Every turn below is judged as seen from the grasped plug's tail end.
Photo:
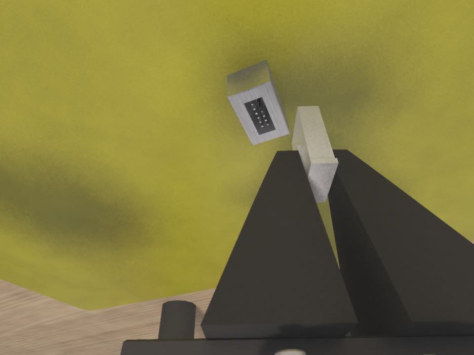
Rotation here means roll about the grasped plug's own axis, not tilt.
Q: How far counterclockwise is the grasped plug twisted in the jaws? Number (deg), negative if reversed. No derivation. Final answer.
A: 0
